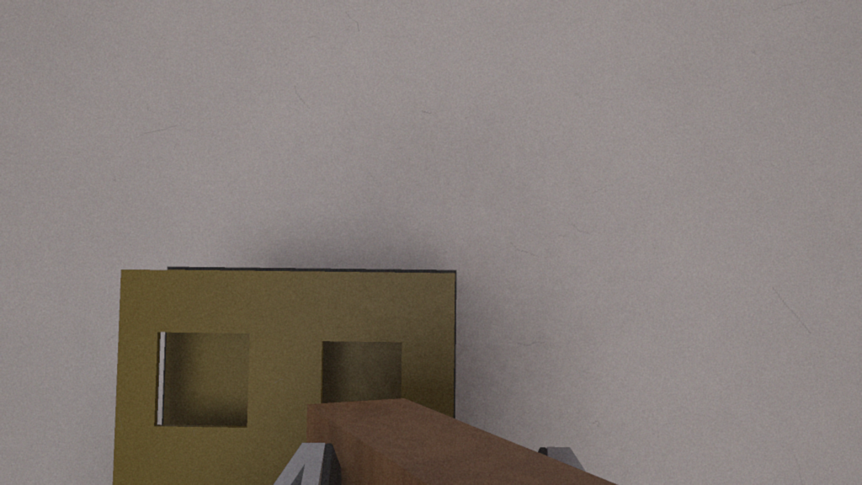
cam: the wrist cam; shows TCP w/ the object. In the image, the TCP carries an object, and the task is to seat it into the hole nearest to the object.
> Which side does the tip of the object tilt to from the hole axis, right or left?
Left

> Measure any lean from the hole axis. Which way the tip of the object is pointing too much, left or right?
It points too much to the left.
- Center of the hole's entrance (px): (361, 382)
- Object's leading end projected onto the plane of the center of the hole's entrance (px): (376, 410)
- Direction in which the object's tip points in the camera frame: [-0.41, 0.07, 0.91]
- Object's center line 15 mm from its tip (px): (379, 470)
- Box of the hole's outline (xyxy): [320, 341, 401, 423]
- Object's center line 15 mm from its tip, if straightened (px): (346, 473)

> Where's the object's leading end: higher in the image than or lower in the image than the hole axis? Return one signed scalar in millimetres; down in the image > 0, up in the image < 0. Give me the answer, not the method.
+7.9

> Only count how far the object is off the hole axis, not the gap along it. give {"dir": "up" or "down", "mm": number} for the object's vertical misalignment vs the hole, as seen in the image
{"dir": "down", "mm": 7.9}
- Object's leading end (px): (355, 452)
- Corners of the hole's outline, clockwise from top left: (321, 341), (401, 342), (400, 423), (320, 422)
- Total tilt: 25 degrees
